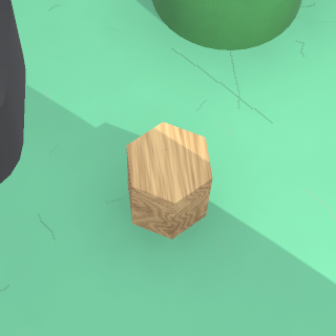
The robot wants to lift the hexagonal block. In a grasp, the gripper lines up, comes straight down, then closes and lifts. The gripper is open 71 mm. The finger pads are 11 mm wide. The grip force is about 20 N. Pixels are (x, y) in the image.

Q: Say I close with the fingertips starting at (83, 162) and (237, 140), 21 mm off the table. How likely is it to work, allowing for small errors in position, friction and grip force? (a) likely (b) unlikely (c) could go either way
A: c
